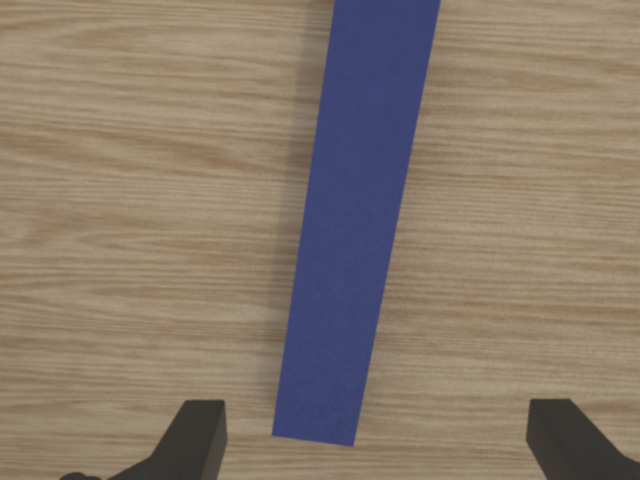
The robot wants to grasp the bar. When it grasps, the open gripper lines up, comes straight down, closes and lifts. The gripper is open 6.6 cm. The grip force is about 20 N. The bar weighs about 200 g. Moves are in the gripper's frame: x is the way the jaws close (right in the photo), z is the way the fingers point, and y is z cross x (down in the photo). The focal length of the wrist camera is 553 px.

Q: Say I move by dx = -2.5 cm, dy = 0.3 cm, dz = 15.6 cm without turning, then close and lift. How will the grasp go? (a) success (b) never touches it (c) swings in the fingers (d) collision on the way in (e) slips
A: d

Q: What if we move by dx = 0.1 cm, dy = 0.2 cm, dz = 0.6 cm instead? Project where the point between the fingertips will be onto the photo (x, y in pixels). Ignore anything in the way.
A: (380, 414)

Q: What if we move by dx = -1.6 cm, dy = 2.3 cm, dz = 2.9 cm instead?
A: (310, 432)
